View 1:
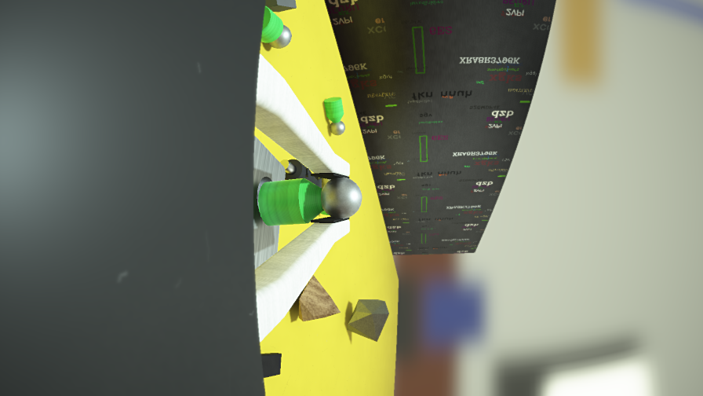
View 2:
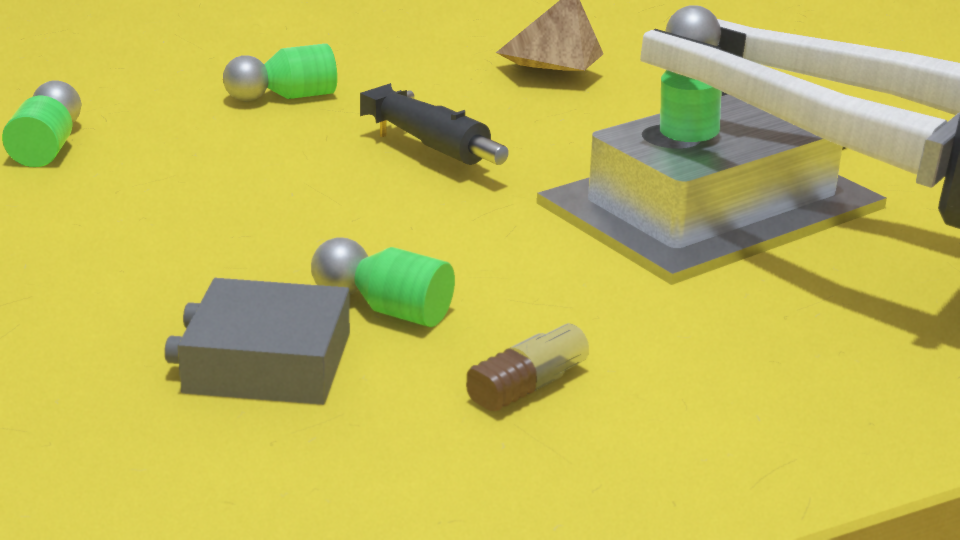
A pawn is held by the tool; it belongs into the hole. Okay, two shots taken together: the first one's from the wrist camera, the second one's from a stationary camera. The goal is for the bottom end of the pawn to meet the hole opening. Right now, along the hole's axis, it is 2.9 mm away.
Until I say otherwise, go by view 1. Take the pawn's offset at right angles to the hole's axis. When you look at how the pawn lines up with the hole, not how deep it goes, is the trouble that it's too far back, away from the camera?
No

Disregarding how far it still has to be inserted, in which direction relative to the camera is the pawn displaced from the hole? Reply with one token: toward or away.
toward

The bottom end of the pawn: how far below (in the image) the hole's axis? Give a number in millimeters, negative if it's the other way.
3.2

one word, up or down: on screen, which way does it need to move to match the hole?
up

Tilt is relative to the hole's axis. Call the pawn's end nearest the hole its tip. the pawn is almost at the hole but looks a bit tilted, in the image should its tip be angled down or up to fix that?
its tip should be angled up.

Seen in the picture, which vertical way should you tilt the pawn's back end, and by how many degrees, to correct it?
Down, 3°

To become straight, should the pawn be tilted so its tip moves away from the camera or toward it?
It should be tilted so its tip moves away from the camera.

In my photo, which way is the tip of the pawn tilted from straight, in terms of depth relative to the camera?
Toward the camera

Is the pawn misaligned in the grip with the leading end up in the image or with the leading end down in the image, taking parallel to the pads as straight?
down

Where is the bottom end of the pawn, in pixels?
(267, 204)

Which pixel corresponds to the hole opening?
(267, 197)

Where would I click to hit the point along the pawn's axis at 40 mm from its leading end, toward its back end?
(342, 197)

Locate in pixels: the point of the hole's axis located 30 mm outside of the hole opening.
(319, 195)

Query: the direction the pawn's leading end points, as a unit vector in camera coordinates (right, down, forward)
[-0.98, 0.08, 0.16]

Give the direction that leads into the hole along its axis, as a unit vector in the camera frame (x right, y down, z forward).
[-0.98, 0.03, 0.21]

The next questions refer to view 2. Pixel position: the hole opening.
(671, 136)

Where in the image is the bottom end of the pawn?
(689, 130)

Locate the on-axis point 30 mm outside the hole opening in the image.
(678, 62)

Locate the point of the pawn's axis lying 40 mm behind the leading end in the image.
(693, 31)

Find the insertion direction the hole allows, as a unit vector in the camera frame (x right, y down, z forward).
[-0.03, 0.88, 0.48]

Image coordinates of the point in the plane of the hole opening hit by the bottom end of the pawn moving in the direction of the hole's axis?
(688, 137)

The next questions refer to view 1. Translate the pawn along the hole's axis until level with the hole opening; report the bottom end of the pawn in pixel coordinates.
(262, 204)
